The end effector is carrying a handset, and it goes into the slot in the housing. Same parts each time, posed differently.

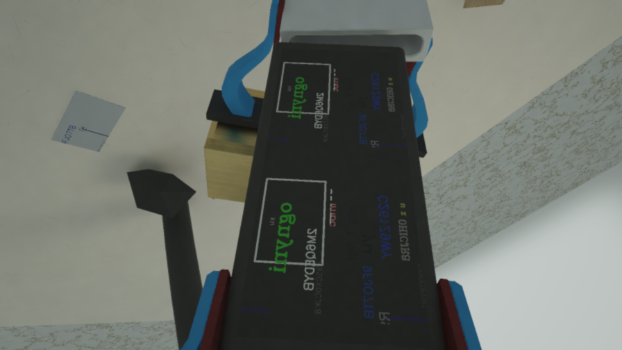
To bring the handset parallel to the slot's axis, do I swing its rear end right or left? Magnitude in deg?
Right, 1°
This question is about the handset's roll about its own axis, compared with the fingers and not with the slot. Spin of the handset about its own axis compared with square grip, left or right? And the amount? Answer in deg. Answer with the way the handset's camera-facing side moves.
0°
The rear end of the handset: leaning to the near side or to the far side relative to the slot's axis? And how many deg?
0°
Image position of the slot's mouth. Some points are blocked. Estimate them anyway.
(354, 46)
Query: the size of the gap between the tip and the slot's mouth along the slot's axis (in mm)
3.0 mm

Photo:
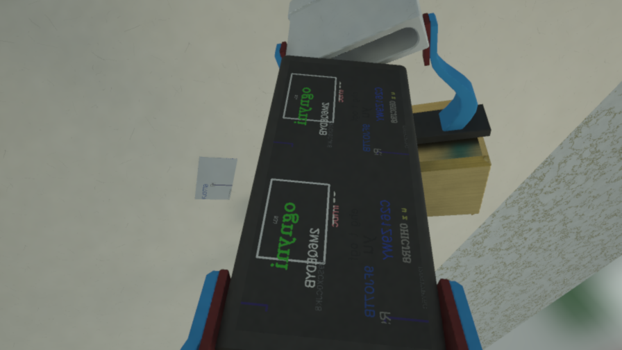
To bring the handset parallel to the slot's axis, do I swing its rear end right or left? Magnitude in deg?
Right, 2°
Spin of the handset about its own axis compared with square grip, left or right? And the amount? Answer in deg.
Right, 2°
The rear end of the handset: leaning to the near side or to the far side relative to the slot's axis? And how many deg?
Near side, 5°
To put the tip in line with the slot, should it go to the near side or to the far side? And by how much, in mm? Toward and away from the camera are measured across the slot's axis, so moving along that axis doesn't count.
Near side, 1.8 mm
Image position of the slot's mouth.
(352, 61)
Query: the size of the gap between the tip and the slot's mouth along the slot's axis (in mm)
1.5 mm

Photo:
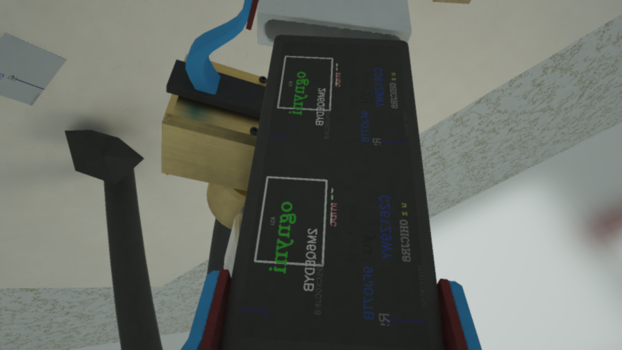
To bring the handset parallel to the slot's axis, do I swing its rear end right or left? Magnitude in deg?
Right, 1°
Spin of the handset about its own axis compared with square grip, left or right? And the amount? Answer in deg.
0°
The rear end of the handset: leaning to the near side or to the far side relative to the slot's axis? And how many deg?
Near side, 2°
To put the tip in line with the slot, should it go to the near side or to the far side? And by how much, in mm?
Near side, 1.0 mm
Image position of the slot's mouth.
(332, 39)
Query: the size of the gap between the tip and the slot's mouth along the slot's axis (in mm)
2.4 mm
